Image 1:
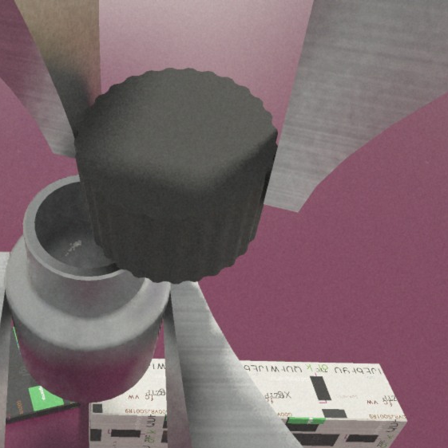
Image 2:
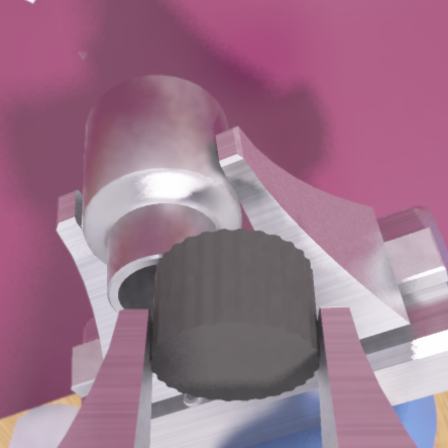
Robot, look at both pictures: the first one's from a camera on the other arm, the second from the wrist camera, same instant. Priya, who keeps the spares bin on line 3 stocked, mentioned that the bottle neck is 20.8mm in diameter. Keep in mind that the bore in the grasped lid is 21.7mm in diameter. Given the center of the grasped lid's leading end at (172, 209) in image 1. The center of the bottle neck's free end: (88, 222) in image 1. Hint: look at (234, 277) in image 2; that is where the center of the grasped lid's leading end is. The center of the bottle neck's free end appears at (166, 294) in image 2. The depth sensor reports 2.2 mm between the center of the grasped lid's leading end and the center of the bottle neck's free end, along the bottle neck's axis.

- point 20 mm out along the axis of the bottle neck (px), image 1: (89, 131)
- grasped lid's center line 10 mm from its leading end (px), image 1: (173, 168)
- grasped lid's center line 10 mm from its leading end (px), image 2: (234, 328)
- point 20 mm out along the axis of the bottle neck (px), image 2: (172, 394)
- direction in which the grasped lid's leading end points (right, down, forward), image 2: [-0.01, -0.82, 0.57]
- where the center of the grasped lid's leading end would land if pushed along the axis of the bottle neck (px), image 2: (232, 267)
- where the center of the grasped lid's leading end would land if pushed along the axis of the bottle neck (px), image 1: (170, 217)

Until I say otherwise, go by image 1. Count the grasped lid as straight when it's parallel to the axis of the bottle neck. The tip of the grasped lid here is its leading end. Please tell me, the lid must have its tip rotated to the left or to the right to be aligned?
To the left.

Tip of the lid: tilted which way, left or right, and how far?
7° to the right

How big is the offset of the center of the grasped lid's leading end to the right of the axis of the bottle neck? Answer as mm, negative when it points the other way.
13

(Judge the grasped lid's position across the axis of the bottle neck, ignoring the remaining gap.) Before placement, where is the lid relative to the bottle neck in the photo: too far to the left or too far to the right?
It's too far to the right.

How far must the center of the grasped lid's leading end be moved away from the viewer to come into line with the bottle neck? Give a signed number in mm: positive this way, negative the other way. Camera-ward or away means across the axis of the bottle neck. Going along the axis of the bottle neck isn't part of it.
-3

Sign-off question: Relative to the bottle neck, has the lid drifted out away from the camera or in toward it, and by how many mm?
Out away from the camera, 3 mm

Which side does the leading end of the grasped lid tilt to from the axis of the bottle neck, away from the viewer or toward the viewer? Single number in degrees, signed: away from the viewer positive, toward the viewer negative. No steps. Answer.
3
